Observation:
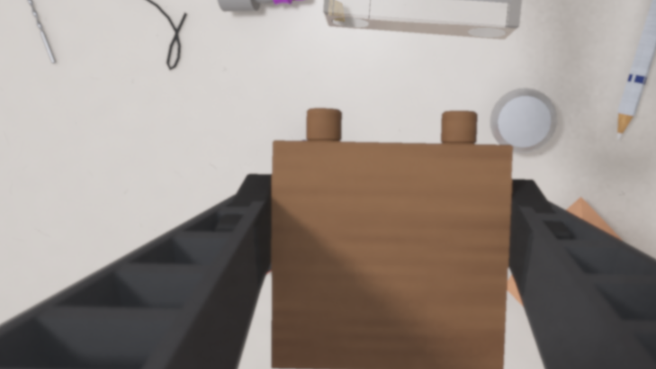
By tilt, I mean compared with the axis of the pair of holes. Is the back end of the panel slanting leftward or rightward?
It slants rightward.
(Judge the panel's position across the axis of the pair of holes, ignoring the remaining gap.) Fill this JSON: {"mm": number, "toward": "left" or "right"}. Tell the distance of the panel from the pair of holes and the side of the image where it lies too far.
{"mm": 4.3, "toward": "left"}
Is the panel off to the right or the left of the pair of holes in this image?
The left
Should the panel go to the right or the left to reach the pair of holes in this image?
The right
